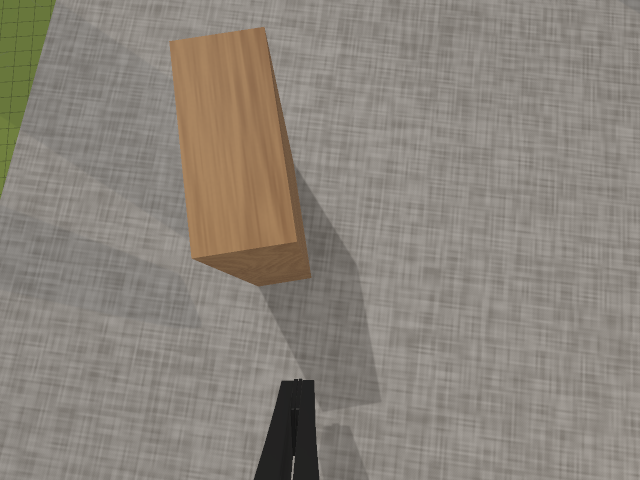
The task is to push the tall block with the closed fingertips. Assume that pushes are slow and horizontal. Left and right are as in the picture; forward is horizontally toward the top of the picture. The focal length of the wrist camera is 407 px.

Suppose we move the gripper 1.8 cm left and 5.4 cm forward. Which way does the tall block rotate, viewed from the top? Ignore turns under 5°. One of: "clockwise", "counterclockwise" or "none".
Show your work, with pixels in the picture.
The push goes from (299, 400) to (252, 246).
In the picture, it goes mostly up.
The center of mass is at (260, 193). Projected to the push's height, it's at (264, 199).
The push's line passes left of the center of mass.
Pushing up, left of the center of mass, turns it clockwise.
Answer: clockwise
